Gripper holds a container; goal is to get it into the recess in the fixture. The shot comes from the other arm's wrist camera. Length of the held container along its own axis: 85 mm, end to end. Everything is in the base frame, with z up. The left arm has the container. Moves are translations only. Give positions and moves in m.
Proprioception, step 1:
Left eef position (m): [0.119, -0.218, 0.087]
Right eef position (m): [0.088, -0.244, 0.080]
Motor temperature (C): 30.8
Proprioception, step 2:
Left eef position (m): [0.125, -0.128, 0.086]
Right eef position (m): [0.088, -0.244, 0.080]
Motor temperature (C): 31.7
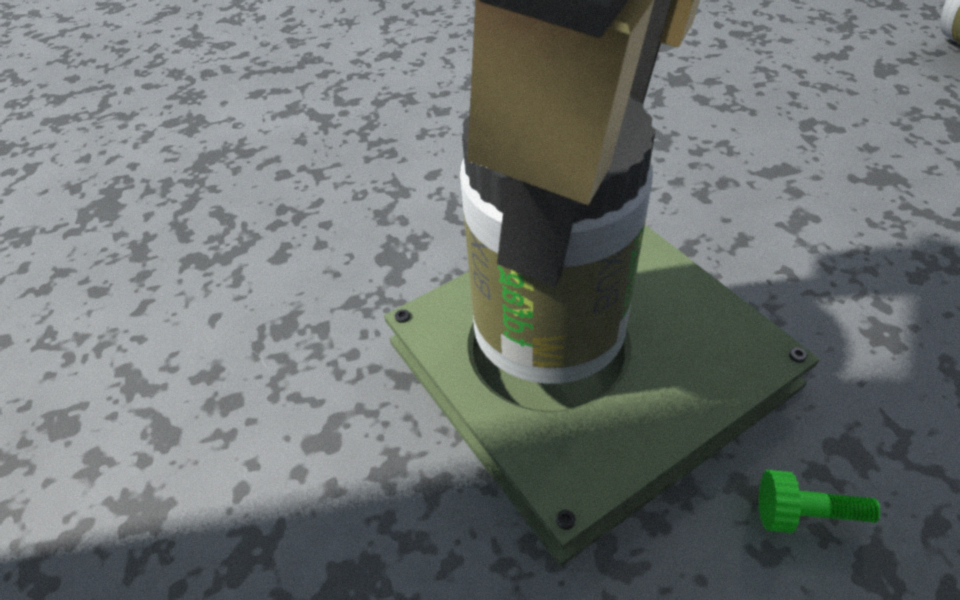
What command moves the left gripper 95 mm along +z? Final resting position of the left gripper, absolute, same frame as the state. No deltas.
[0.125, -0.128, 0.181]
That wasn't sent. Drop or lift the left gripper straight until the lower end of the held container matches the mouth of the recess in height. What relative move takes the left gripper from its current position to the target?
[0.000, 0.000, -0.010]
